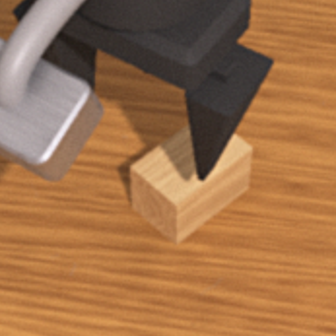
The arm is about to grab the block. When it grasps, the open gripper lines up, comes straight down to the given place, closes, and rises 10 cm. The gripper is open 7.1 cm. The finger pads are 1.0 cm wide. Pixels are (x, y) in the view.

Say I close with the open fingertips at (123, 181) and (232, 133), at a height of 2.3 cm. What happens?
It's held firmly, and lifts cleanly.
